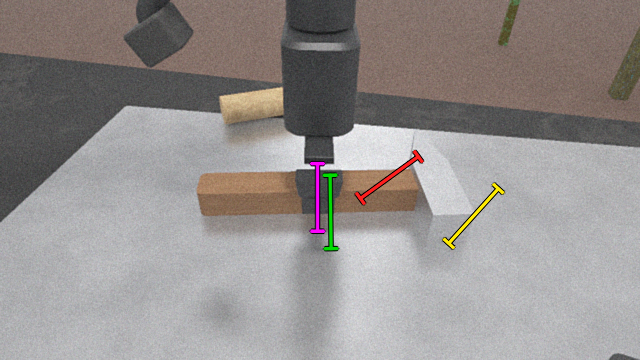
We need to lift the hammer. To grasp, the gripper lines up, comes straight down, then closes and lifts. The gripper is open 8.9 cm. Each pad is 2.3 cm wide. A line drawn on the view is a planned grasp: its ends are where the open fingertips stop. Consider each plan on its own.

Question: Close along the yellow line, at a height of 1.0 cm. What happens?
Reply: It slips out as the fingers close.

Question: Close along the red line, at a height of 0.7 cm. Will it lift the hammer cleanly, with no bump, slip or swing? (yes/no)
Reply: no
